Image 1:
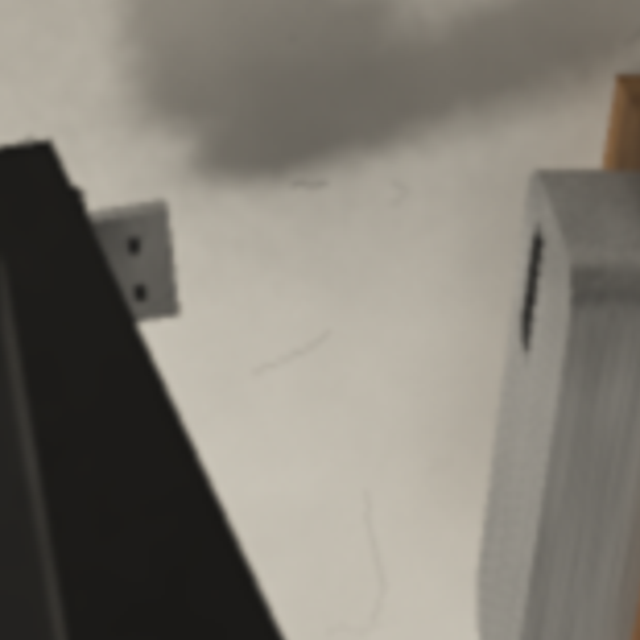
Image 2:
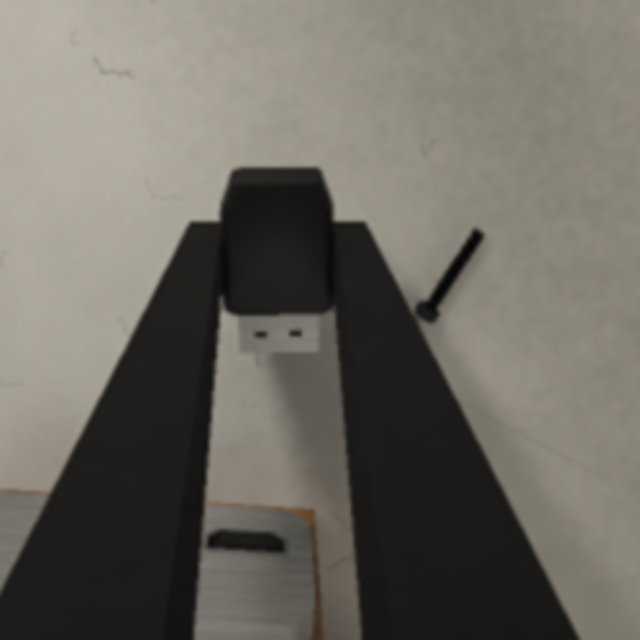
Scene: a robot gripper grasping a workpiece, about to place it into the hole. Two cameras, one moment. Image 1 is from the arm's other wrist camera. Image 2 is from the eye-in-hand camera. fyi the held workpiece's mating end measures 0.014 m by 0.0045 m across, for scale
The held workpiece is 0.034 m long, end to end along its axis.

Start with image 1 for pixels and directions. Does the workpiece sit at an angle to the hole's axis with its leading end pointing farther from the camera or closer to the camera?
farther
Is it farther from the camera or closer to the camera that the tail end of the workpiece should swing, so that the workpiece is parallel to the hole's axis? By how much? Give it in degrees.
farther, 6.9 degrees
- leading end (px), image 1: (172, 254)
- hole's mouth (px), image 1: (531, 288)
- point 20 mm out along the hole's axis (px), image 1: (346, 284)
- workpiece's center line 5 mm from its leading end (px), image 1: (129, 261)
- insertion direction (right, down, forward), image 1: [0.98, 0.02, -0.19]
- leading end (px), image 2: (278, 345)
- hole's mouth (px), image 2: (245, 541)
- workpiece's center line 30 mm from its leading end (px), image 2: (276, 198)
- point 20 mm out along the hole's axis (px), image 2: (253, 444)
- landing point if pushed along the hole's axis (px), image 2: (262, 540)
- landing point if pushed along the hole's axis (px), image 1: (534, 261)
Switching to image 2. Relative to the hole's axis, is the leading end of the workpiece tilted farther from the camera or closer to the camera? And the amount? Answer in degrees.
farther, 11.0 degrees
